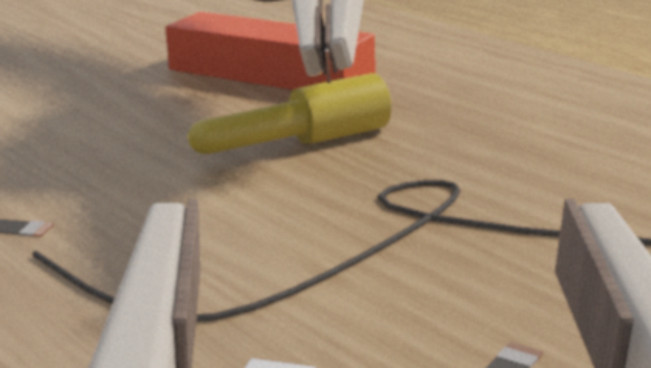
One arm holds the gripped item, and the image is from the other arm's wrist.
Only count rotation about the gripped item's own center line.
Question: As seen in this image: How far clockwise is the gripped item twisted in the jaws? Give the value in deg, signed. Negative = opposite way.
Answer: 9
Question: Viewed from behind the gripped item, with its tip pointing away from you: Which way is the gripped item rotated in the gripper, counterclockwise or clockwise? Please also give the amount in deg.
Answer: Counterclockwise, 9°
